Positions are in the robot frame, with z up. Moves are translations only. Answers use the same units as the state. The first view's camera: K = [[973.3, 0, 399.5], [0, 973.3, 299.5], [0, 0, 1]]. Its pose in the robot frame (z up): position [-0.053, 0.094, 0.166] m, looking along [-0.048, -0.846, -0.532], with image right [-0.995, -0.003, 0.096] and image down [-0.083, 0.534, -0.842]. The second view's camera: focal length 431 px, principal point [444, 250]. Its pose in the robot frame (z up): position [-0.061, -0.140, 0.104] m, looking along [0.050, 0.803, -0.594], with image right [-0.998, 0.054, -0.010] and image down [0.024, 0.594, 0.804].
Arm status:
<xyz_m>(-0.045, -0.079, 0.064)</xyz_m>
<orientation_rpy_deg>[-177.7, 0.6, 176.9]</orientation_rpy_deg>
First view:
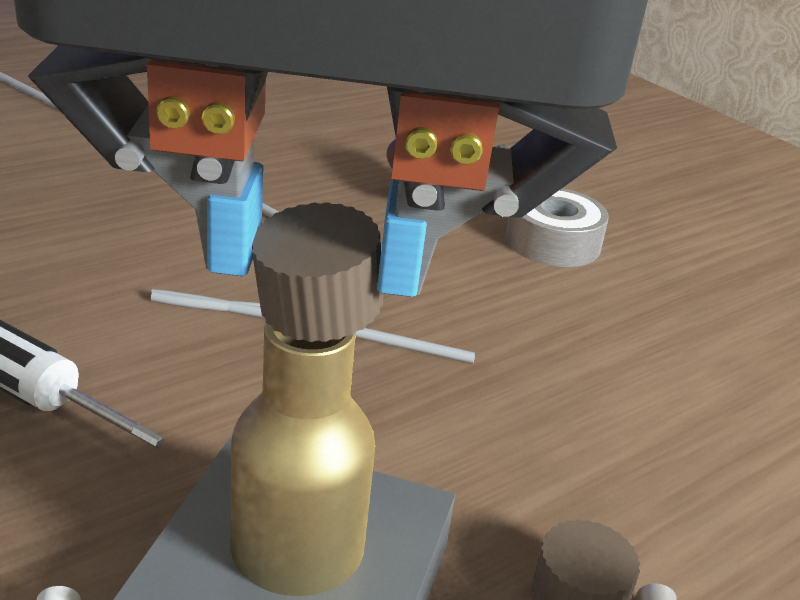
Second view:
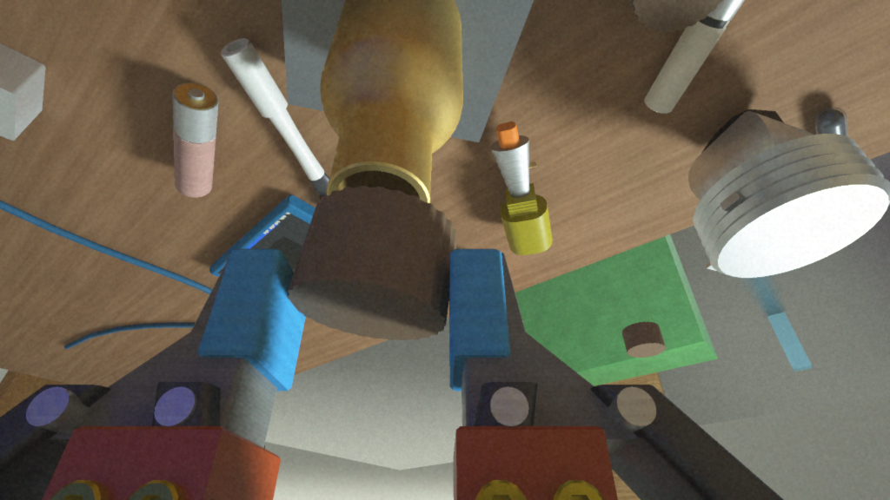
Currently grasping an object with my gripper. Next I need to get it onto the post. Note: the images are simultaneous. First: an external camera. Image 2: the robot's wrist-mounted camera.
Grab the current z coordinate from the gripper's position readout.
0.064
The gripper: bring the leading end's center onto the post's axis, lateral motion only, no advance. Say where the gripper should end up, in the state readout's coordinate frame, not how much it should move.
(-0.043, -0.079, 0.064)
